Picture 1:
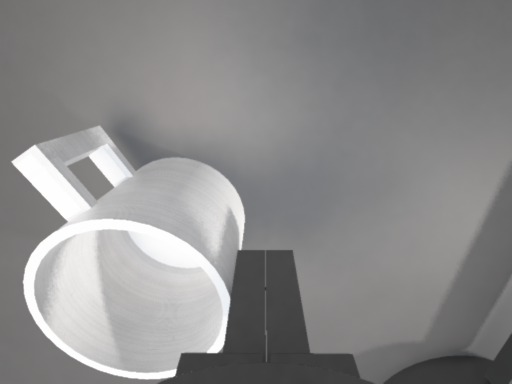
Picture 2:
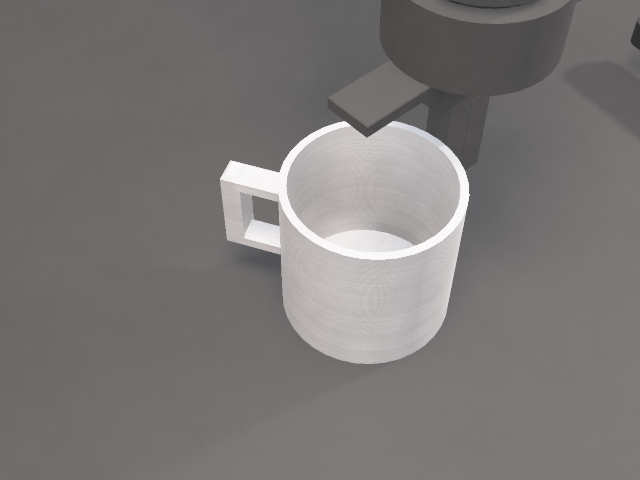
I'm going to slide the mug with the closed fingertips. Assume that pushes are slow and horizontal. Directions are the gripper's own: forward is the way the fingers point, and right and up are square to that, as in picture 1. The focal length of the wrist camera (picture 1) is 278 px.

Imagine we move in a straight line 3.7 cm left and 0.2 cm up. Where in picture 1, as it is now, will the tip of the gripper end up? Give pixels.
(186, 254)

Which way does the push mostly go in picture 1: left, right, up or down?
left

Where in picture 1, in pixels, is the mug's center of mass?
(159, 237)

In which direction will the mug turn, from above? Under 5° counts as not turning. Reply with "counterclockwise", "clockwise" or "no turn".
no turn
